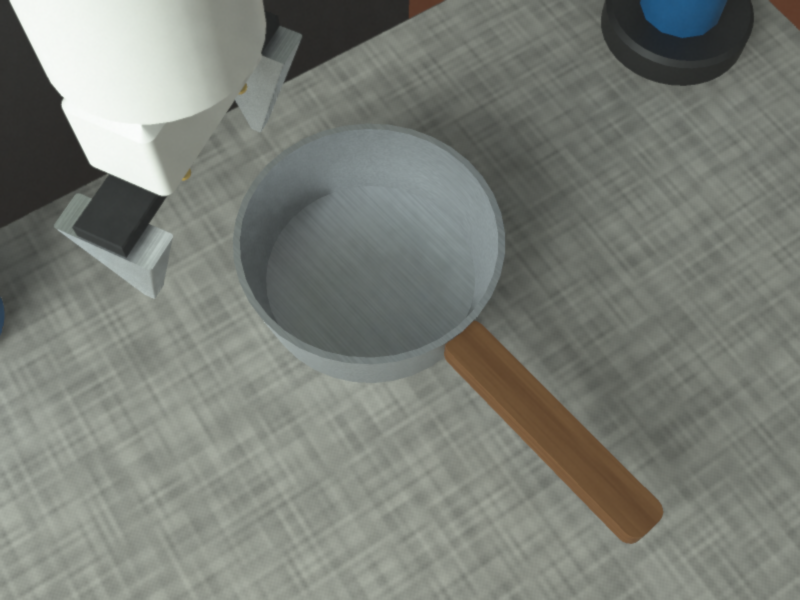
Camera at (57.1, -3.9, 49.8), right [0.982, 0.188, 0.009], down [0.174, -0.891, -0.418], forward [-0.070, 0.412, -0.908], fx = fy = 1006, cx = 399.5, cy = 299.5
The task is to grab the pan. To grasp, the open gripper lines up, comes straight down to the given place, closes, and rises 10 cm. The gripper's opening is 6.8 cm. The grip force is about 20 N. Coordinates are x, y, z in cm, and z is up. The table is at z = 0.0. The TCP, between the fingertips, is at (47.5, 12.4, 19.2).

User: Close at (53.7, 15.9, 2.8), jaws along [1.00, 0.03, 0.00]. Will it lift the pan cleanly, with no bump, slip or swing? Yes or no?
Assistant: No
